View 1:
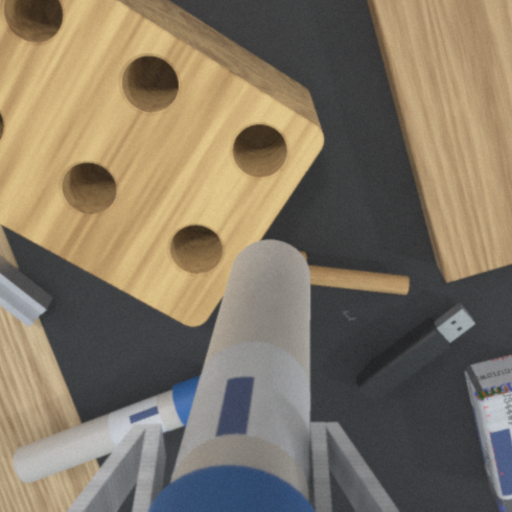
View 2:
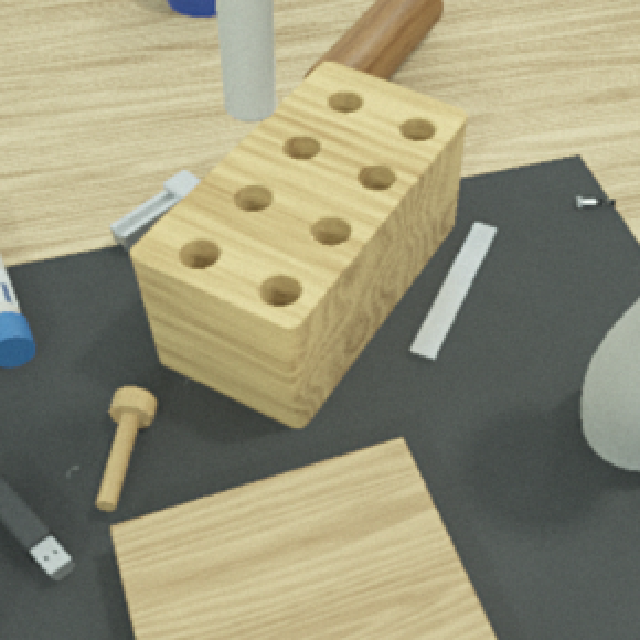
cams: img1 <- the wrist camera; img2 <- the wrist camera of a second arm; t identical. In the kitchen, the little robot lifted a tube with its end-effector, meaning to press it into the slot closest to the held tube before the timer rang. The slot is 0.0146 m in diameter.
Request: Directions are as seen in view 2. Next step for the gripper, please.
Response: Swing the tube's back end 2.7 degrees left and 3.3 degrees closer to the camera, pivoting on its tip. Move the tube 3.4 mm right and 1.8 mm farther from the camera. Then slide it straight in.
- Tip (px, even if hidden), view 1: [270, 275]
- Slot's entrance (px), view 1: [259, 151]
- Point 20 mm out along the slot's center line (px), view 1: [259, 172]
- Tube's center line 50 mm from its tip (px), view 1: [247, 436]
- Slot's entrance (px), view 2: [280, 289]
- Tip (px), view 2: [250, 108]
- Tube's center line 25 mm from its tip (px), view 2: [246, 20]
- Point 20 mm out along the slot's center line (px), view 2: [276, 246]
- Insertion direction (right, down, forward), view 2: [-0.04, 0.58, 0.81]
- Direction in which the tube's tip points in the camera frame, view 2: [-0.08, 0.63, 0.77]
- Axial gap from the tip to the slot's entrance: 74.1 mm
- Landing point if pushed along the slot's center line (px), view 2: [270, 293]
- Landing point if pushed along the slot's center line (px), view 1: [267, 163]
